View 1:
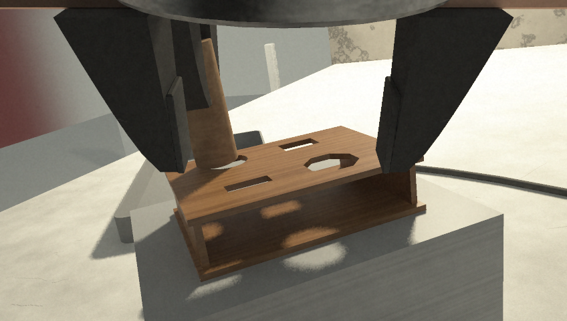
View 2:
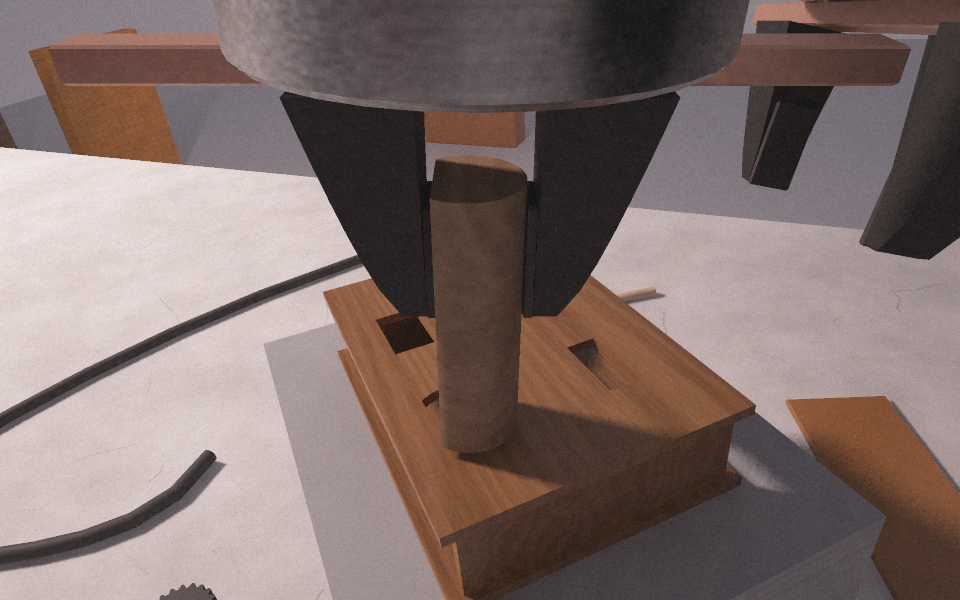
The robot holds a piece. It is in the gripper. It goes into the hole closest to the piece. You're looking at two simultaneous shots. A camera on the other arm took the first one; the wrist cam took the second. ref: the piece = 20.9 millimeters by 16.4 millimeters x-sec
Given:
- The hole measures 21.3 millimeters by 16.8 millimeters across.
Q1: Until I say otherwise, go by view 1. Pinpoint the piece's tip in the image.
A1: (217, 160)
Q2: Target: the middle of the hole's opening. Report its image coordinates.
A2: (226, 161)
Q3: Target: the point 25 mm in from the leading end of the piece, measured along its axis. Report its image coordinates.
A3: (205, 111)
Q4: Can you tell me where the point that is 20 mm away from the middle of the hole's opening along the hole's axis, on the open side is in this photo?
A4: (219, 122)
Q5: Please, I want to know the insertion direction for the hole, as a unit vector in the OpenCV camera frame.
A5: [0.14, 0.94, 0.30]
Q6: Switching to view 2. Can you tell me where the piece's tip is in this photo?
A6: (470, 417)
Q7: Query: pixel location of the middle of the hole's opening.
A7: (459, 414)
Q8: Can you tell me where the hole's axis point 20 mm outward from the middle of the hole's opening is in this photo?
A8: (450, 343)
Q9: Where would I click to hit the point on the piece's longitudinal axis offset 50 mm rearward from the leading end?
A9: (467, 213)
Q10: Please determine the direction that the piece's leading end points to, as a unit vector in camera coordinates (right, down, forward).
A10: [0.00, 0.83, 0.56]
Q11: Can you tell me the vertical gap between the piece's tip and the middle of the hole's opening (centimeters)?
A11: 0.22 cm
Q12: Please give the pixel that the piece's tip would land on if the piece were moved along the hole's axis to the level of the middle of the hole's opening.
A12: (470, 425)
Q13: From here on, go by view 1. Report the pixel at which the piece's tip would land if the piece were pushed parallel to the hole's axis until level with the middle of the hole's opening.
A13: (218, 164)
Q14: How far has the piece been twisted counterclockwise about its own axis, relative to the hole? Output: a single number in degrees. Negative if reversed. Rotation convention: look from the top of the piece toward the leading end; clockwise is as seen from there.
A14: -24
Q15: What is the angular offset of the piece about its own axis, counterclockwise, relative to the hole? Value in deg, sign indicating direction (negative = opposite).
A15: -24
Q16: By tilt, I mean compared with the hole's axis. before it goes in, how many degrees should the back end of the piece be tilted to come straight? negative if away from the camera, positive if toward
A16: -4°
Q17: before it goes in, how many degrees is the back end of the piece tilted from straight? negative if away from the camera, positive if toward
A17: +4°
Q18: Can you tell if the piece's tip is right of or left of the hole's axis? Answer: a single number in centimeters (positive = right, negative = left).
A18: -0.43
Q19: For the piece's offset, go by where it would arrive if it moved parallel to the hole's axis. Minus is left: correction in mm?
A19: 4.3 mm
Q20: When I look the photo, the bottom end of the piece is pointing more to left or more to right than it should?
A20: right
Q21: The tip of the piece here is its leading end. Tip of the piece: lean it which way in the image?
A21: Left
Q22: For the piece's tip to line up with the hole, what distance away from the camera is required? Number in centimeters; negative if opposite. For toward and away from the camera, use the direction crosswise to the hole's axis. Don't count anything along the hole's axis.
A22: 0.17
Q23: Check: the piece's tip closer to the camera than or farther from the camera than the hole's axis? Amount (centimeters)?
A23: Closer, 0.17 cm
